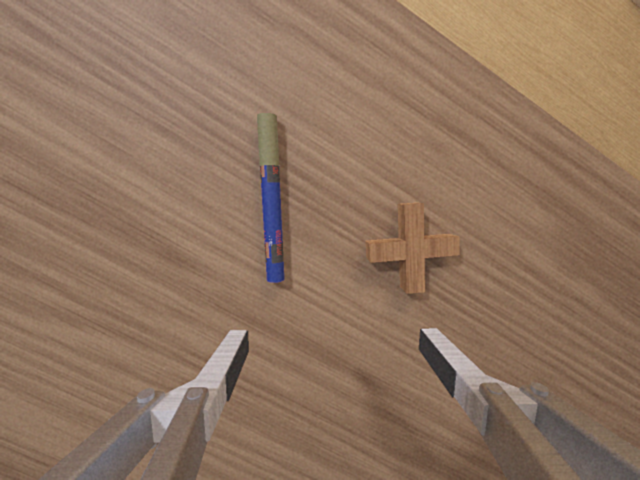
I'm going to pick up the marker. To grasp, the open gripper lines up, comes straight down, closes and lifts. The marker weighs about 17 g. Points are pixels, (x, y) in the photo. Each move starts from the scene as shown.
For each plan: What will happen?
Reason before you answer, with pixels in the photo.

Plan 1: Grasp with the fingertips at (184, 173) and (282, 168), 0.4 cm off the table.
Way in: clear.
The fingers overlap it by 1.2 cm from their tips.
Width at the pads: 1.8 cm
Once gripped, the pads press on it head-on.
Weight: about 17 g
Center of mass: (271, 201), 2.9 cm horizontally from the middle of where it's gripped
The pads can hold that.
Answer: It's held firmly, and lifts cleanly.

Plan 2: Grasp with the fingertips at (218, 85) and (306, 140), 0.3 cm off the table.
Way in: clear.
The fingers overlap it by 1.3 cm from their tips.
They only catch its edge, so the first finger pushes it aside.
Answer: A finger catches its edge, and pushes it aside.

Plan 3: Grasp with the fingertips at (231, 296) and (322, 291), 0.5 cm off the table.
Way in: clear.
Between the pads: nothing. They close 0.9 cm to the side of it.
Answer: The fingers miss it, and close on air.

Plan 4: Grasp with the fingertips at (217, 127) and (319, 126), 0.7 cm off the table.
Way in: clear.
The fingers overlap it by 0.9 cm from their tips.
Width at the pads: 1.5 cm
Once gripped, the pads press on it head-on.
Weight: about 17 g
Center of mass: (271, 201), 6.1 cm horizontally from the middle of where it's gripped
The pads can hold that.
Answer: It's held firmly, and lifts cleanly.

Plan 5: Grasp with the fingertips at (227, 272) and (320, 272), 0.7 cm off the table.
Way in: clear.
The fingers overlap it by 0.9 cm from their tips.
Width at the pads: 1.5 cm
Once gripped, the pads press on it head-on.
Weight: about 17 g
Center of mass: (271, 201), 6.4 cm horizontally from the middle of where it's gripped
The pads can hold that.
Answer: It's held firmly, and lifts cleanly.

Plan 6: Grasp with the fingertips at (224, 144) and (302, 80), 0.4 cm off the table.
Way in: clear.
The fingers overlap it by 1.2 cm from their tips.
They only catch its edge, so the first finger pushes it aside.
Answer: A finger catches its edge, and pushes it aside.
